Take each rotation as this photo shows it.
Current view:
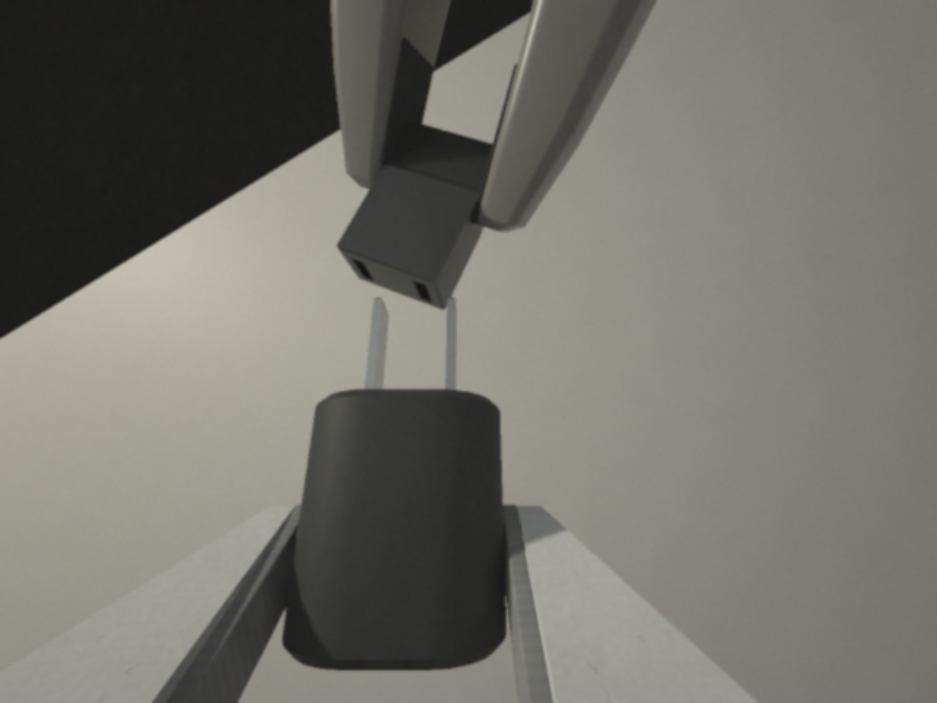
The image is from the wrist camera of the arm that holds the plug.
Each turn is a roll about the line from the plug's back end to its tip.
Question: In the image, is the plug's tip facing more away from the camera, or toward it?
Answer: Away
